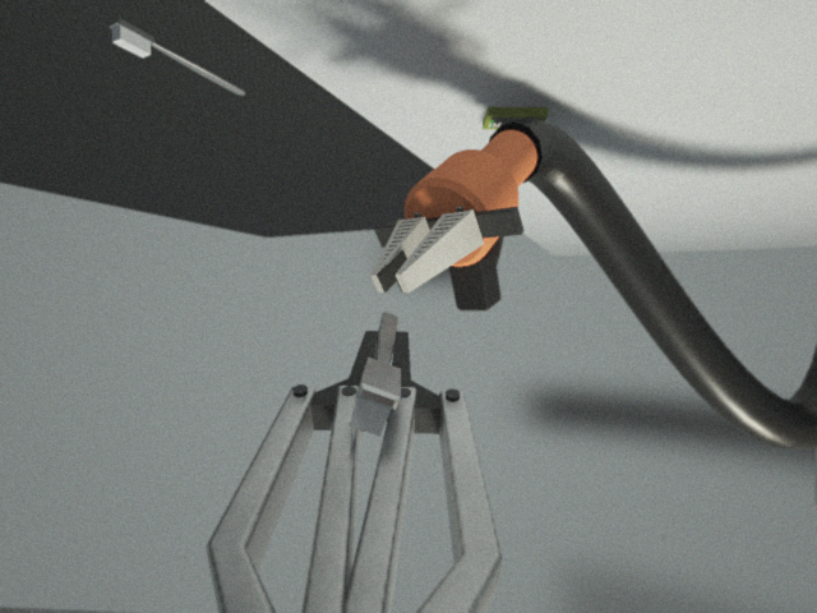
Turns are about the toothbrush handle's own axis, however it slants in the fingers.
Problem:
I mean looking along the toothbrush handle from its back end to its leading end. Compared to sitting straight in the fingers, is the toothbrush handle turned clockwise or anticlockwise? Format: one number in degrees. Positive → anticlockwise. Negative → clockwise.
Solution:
-20
